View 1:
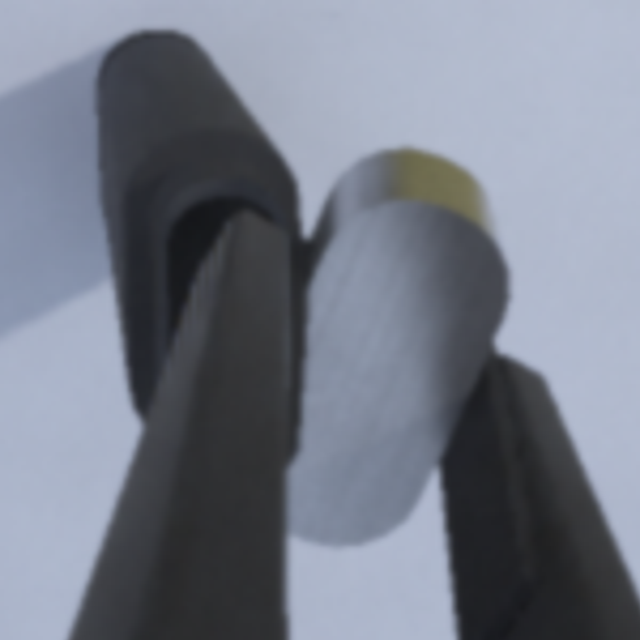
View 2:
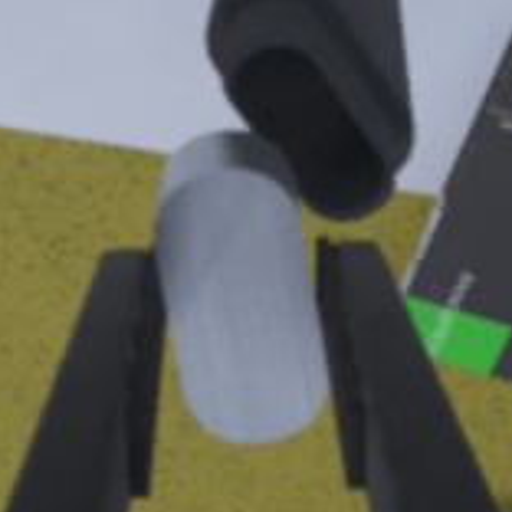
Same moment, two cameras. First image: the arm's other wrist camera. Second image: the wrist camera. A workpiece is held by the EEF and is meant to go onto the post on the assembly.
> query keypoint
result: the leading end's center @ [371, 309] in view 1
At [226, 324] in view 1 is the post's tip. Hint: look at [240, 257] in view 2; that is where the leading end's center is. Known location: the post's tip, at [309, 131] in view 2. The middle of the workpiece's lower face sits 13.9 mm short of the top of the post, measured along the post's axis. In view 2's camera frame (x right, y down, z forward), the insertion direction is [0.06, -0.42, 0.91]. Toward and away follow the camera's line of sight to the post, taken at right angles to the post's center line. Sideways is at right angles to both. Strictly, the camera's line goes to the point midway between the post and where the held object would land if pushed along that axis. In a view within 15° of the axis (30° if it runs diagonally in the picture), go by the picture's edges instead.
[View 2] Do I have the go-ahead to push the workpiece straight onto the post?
No. Swing the workpiece's tail end 4.0° left and 12.2° farther from the camera, pivoting on its leading end. Turn it 23.1° counterclockwise, as seen from its tail end. Shift the workpiece 8 mm right and 11 mm closer to the camera. Then slide it straight on.
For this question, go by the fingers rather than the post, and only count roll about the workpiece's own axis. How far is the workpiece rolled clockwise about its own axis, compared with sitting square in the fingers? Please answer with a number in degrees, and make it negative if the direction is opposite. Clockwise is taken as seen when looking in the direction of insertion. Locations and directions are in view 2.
-8.4
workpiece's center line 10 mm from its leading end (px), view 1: [373, 354]
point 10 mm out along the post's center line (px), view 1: [236, 353]
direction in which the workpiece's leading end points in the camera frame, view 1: [-0.02, -0.22, 0.97]
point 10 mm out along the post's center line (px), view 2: [308, 170]
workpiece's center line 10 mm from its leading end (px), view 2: [241, 291]
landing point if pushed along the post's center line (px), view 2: [247, 198]
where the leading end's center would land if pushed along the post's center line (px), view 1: [346, 273]
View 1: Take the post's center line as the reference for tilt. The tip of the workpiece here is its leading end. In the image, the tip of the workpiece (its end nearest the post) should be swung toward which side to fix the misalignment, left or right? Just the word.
left
